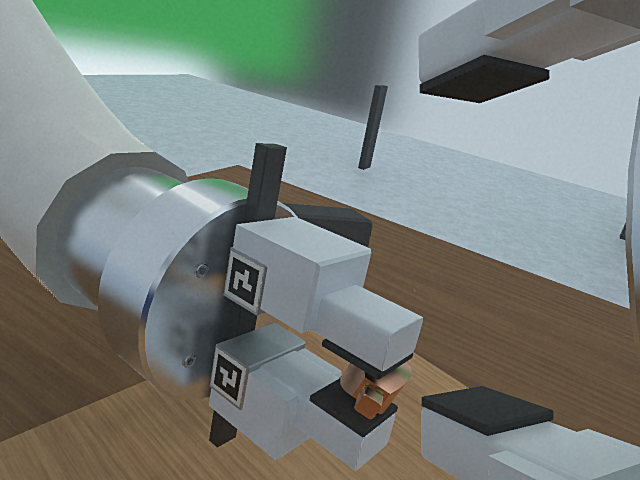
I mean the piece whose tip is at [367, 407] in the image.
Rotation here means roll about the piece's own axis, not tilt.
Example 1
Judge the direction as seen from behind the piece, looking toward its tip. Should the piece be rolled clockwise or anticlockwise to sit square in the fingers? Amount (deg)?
18° clockwise

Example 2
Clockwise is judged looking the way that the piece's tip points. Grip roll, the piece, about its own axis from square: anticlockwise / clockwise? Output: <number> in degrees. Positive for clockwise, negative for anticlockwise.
-18
